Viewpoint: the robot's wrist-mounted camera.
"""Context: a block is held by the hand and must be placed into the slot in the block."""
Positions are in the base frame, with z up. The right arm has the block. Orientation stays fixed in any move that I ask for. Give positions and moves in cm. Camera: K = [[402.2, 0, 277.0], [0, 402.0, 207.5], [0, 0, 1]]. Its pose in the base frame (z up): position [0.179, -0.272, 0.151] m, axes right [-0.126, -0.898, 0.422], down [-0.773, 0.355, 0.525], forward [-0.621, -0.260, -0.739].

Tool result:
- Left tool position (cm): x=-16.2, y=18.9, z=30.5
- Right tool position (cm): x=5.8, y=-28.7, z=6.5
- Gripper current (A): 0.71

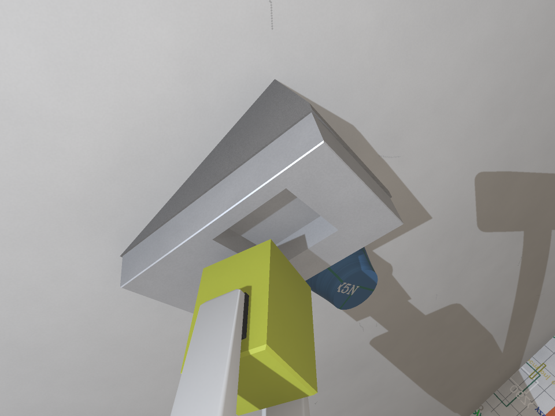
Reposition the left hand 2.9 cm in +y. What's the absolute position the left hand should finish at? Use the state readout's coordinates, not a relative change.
x=-16.2, y=21.8, z=30.5
